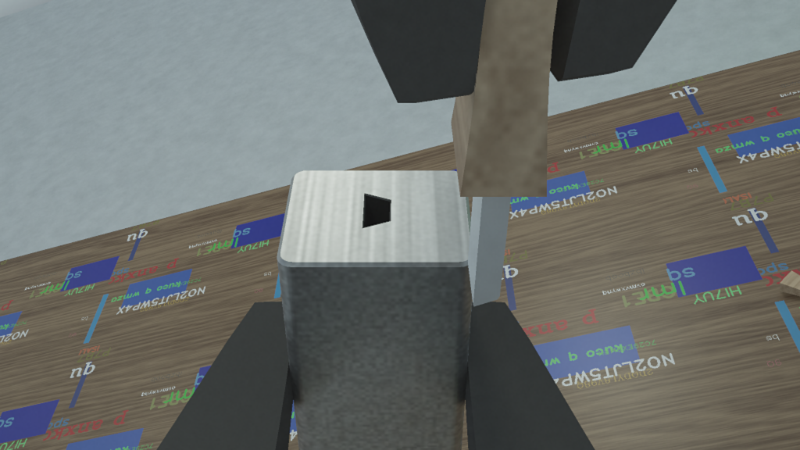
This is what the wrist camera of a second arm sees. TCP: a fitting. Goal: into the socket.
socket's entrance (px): (377, 210)
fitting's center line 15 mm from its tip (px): (496, 149)
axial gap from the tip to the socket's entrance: 9 mm
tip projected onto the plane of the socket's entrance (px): (478, 353)
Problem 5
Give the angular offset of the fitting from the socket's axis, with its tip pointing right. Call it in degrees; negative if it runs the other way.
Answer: -1
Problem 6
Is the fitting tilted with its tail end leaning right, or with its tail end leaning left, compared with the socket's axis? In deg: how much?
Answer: right, 1°
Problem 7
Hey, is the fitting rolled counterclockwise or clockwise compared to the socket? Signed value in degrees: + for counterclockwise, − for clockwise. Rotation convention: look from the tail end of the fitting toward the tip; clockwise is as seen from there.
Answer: 1
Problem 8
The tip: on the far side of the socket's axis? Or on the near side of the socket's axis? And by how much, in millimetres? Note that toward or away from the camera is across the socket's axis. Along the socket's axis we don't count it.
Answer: near side, 24 mm
